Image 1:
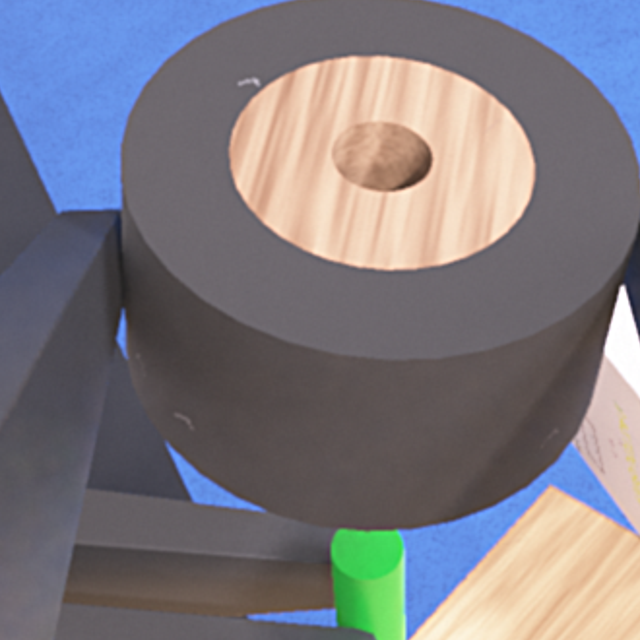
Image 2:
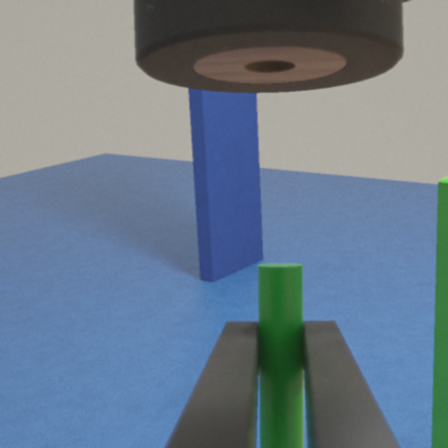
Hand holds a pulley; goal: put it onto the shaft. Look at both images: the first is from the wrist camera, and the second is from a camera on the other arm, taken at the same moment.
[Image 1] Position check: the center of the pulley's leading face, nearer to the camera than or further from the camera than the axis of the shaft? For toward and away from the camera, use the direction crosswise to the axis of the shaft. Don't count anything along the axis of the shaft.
Further
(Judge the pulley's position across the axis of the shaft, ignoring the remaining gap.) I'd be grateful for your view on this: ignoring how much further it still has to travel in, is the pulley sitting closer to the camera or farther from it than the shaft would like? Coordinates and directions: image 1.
farther
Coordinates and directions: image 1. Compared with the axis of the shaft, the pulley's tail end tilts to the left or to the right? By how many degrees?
5.6 deg right
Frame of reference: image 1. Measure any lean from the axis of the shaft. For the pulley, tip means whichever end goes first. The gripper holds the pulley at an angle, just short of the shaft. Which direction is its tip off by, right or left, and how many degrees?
Left, 5.6 degrees
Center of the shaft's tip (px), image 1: [367, 548]
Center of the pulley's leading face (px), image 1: [361, 336]
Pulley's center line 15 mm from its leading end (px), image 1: [375, 214]
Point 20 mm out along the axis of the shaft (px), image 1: [362, 421]
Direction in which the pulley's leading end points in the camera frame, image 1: [-0.06, 0.74, 0.67]
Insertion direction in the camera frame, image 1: [0.04, 0.74, 0.68]
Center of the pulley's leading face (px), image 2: [269, 66]
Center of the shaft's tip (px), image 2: [280, 265]
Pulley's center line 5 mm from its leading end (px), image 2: [268, 33]
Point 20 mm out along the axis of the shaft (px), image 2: [279, 134]
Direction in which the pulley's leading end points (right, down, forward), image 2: [0.03, 1.00, 0.02]
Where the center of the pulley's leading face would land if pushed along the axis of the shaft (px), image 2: [271, 265]
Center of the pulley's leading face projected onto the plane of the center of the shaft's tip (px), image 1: [368, 536]
